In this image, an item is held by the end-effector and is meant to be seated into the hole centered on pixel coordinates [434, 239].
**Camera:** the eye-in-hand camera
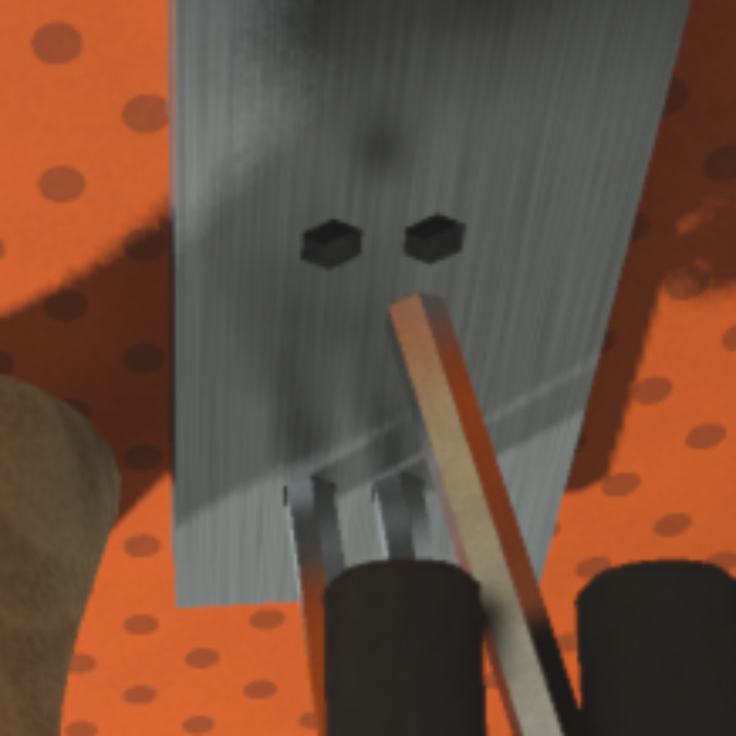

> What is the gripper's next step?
Swing the item's rear end 4.9° to the left and 12.8° nearer to the camera, pivoting on its tip. Move the item 2.8 mm to the right and 2.2 mm further from the camera. Then guide it straight in.
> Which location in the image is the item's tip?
(412, 307)
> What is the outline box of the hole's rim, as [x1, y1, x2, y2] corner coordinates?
[403, 214, 465, 263]
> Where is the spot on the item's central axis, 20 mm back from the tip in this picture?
(485, 534)
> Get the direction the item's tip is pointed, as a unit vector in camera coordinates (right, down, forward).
[-0.20, -0.87, 0.44]
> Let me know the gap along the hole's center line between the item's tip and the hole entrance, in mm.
9.0
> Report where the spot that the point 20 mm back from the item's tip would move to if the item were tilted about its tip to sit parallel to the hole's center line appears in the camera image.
(454, 508)
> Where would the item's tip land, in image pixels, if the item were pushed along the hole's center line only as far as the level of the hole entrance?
(395, 228)
